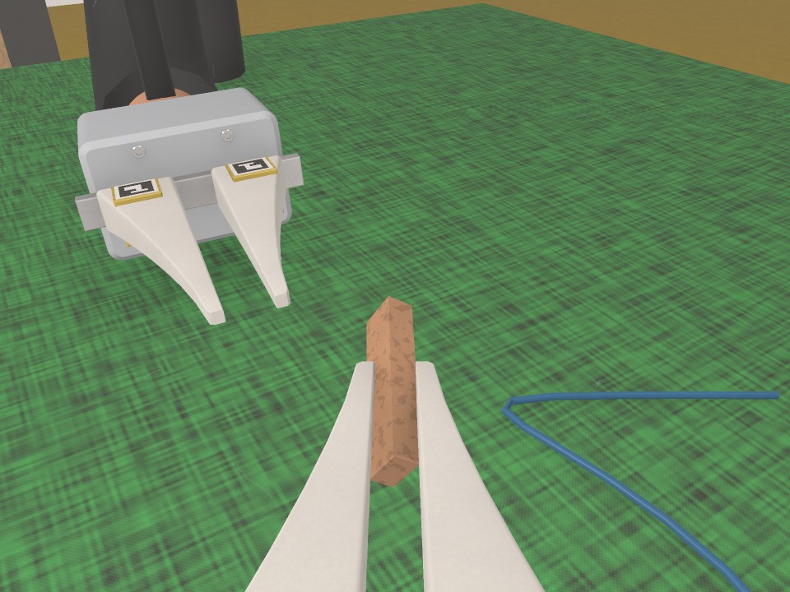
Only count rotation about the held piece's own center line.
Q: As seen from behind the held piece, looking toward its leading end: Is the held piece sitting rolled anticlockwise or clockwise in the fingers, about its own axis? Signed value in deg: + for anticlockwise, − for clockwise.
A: -31

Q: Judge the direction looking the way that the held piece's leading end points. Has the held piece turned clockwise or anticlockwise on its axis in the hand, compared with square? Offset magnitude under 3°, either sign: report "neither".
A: clockwise

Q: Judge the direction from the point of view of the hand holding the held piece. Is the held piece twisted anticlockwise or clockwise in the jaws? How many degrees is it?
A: 31° clockwise
